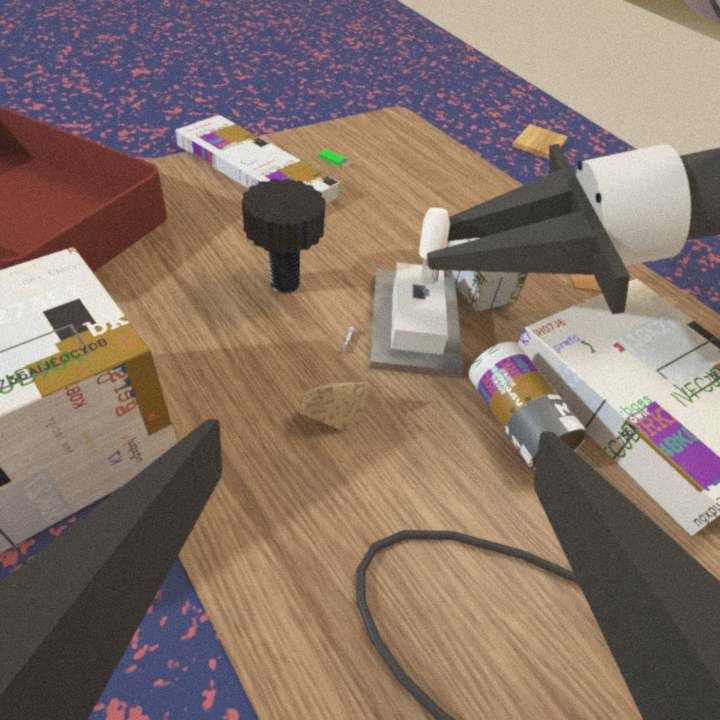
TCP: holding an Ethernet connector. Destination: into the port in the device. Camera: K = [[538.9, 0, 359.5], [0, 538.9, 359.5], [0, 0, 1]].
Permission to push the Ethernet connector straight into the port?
Not yet. Tilt the Ethernet connector's top 5° right and 20° to the near side, pivoting on its tip. Roll it 2° clockwise, as seen from its top. Move the Ethernet connector 3.3 mm left and 2.4 mm to the far side. Then slide it straight in.
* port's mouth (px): (419, 291)
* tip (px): (427, 280)
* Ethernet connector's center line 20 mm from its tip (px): (432, 247)
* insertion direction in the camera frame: [-0.10, 0.66, 0.74]
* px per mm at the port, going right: 1.6
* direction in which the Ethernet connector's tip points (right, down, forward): [-0.09, 0.89, 0.45]
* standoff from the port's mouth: 11.6 mm
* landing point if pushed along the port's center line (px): (423, 295)
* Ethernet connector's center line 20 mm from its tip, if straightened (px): (434, 253)
